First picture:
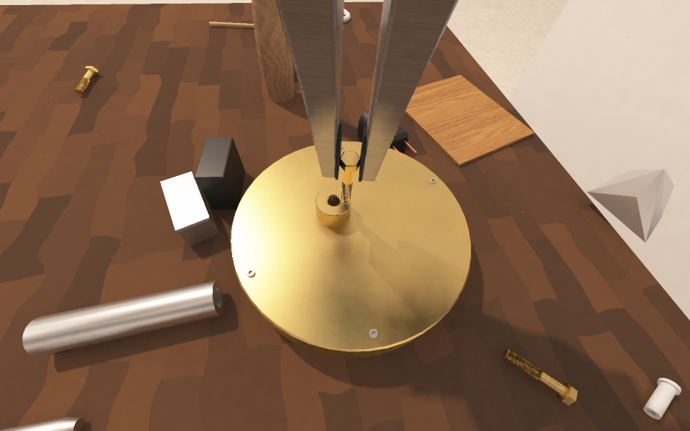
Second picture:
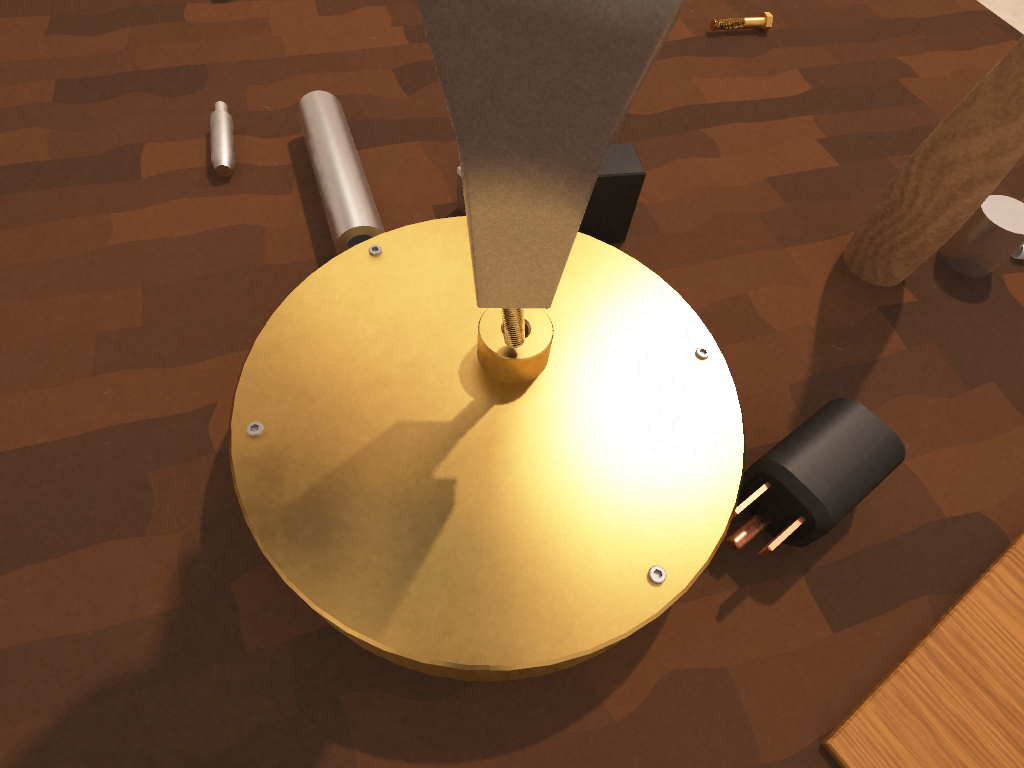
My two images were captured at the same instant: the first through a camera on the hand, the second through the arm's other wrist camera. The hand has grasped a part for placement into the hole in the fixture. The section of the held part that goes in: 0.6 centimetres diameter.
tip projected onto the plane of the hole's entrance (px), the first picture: x=344, y=202

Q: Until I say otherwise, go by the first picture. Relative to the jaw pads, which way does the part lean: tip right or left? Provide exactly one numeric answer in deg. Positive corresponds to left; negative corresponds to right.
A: 1
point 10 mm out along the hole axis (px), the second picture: x=518, y=306
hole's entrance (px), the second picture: x=516, y=328

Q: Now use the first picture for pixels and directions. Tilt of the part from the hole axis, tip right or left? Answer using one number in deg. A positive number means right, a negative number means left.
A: -1

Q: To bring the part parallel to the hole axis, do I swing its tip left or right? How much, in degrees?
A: right, 1°
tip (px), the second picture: x=514, y=339

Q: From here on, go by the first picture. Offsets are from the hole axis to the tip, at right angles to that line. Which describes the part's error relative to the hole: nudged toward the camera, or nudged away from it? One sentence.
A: It's nudged toward the camera.

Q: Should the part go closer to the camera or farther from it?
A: Farther
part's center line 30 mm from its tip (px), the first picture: x=349, y=168
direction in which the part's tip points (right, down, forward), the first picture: [-0.08, 0.44, 0.90]

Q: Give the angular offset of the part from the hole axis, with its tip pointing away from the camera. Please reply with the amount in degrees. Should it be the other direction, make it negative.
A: 6
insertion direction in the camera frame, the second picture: [-0.07, 0.53, 0.85]
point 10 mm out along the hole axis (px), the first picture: x=334, y=190
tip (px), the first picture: x=345, y=199
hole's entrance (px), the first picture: x=333, y=200
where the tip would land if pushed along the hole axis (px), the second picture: x=513, y=347
